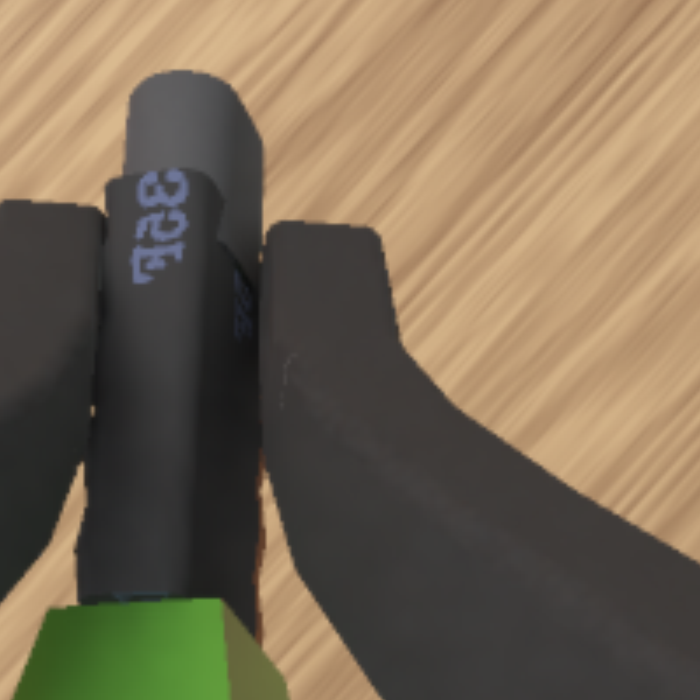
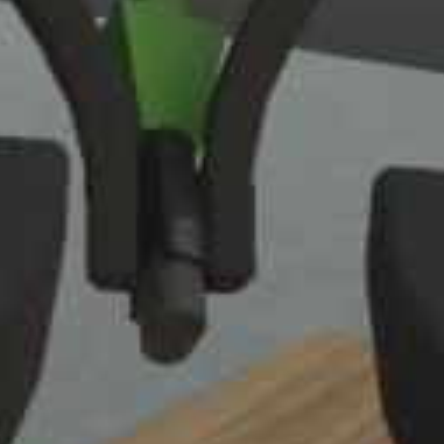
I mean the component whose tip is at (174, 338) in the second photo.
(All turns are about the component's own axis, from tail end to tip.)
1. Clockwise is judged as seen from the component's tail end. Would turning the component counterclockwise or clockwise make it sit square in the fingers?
Clockwise
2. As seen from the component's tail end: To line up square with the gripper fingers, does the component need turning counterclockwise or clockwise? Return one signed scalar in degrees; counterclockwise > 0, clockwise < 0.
-21.2
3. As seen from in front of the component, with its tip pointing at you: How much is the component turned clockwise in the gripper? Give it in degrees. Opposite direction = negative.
+21.2
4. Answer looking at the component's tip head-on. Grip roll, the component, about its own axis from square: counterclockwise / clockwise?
Clockwise
